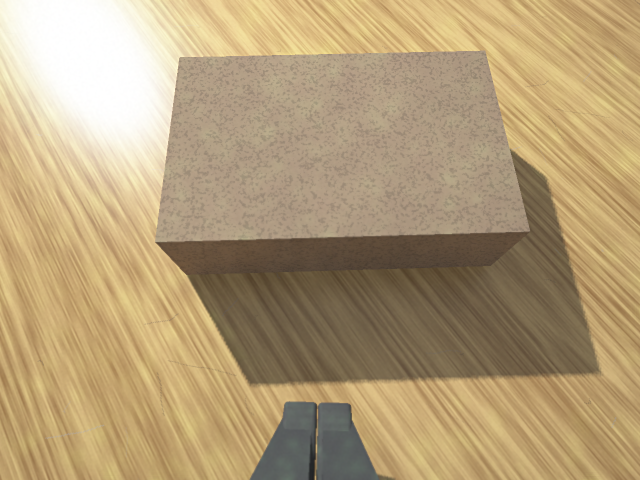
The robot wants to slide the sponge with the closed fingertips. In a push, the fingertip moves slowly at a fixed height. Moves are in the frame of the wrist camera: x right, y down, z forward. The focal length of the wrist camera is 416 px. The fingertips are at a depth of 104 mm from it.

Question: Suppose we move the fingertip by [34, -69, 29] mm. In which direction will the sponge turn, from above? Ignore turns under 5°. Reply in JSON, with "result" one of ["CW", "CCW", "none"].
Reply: {"result": "CCW"}
